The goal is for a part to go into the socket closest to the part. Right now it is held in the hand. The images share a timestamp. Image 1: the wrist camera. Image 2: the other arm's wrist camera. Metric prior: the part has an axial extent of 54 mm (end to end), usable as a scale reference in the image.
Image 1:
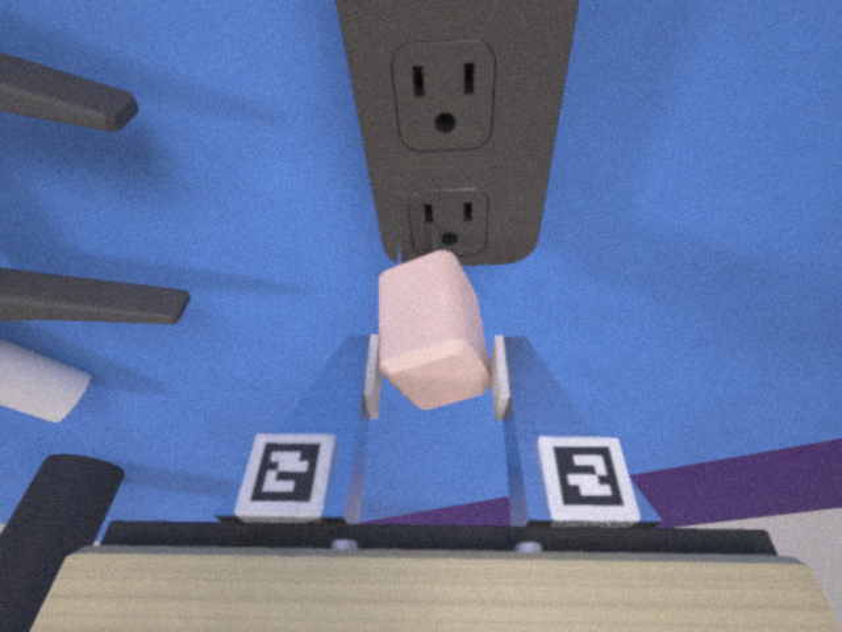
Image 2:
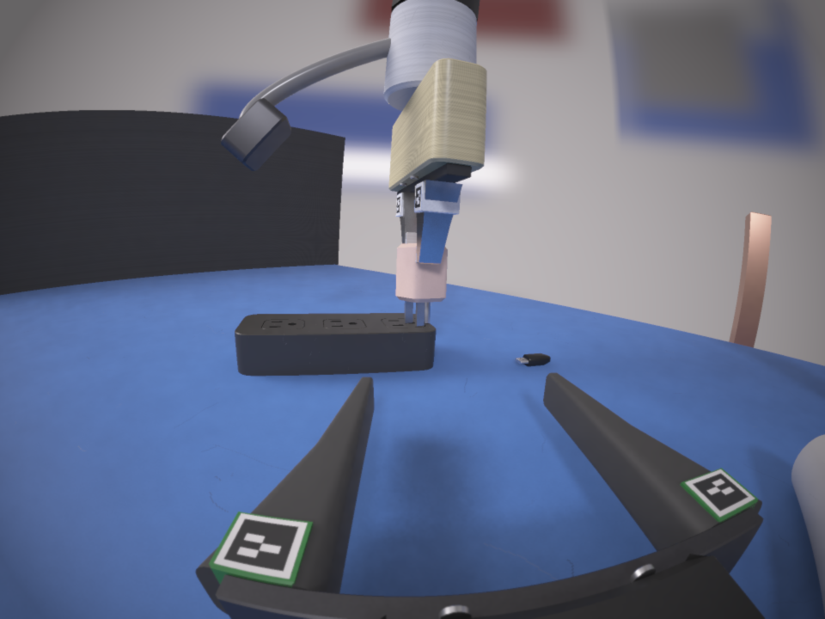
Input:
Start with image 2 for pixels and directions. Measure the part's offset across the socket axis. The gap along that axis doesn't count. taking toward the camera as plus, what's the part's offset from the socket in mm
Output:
+5.2 mm
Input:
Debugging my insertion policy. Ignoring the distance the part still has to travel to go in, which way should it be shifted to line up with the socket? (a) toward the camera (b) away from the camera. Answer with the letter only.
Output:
b
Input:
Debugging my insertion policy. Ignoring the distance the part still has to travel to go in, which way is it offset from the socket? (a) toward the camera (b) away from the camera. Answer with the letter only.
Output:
a
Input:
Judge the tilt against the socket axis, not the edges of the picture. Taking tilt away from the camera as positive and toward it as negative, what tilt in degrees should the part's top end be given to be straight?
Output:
-5°
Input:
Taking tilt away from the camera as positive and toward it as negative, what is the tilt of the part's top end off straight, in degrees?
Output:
+5°
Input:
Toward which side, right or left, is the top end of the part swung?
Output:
left
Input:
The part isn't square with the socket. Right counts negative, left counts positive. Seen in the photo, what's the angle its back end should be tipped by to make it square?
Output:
-2°
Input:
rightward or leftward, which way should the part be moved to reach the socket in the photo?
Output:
leftward
